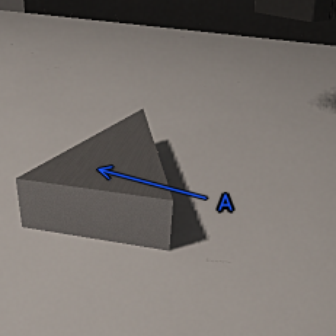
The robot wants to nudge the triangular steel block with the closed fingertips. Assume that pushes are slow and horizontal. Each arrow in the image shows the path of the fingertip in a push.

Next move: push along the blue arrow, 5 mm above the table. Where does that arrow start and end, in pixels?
From (205, 198) to (99, 169)

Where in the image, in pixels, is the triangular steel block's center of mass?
(113, 178)

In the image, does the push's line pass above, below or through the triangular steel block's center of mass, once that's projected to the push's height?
Above it

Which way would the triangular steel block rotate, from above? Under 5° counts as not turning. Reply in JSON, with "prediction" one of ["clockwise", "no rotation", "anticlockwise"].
{"prediction": "anticlockwise"}
